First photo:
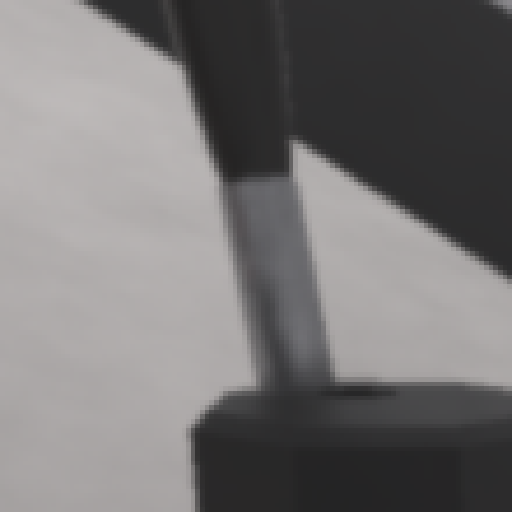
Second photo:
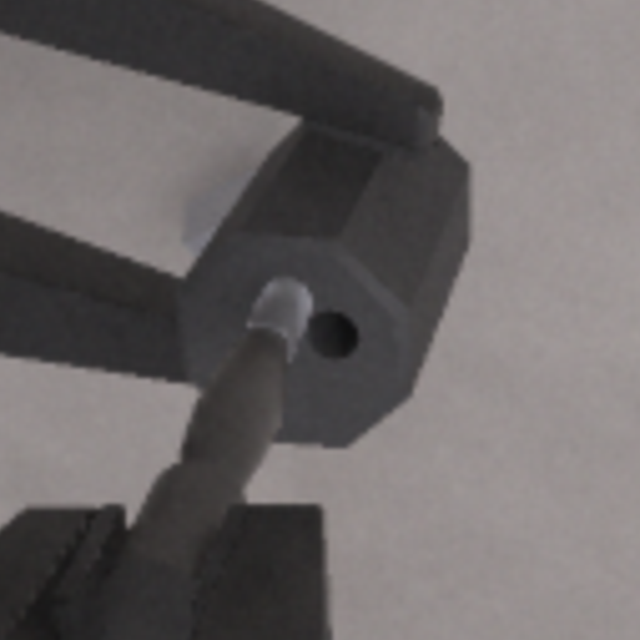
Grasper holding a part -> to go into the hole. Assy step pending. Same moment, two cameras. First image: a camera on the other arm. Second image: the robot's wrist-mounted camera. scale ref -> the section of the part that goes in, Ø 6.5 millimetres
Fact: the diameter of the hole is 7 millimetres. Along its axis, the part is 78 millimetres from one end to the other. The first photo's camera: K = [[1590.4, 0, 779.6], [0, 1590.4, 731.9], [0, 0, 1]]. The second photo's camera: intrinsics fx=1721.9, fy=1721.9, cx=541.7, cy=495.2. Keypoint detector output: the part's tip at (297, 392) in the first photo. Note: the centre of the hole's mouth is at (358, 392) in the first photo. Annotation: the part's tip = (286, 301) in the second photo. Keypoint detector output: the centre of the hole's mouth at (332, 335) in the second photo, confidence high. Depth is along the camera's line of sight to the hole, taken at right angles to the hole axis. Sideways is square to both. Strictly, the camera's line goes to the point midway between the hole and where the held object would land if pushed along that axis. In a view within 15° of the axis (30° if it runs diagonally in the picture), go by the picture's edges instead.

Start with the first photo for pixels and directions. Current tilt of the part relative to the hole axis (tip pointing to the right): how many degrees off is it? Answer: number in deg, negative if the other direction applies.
+7
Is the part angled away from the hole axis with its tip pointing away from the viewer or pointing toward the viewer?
Toward
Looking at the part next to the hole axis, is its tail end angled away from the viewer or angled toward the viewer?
Away
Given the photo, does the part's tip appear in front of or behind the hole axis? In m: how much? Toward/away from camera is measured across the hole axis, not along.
0.0051 m in front
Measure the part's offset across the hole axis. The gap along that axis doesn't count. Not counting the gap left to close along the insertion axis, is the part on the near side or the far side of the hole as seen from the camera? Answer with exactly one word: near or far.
near
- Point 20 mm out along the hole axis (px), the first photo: (344, 153)
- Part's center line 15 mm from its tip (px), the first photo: (262, 208)
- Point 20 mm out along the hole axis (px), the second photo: (293, 414)
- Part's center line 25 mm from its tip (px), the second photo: (254, 375)
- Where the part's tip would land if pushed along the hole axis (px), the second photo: (288, 299)
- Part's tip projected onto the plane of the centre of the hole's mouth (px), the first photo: (298, 400)
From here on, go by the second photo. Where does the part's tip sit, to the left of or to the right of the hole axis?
Left
